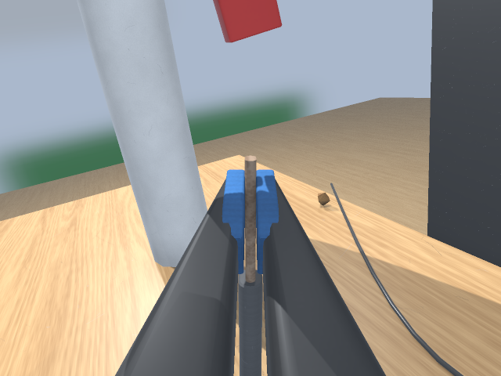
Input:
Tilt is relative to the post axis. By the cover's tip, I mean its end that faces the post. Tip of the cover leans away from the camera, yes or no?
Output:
Yes
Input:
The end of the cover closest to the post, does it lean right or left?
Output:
It leans right.
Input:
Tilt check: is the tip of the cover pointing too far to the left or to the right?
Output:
right
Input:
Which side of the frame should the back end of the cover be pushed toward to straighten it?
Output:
Right
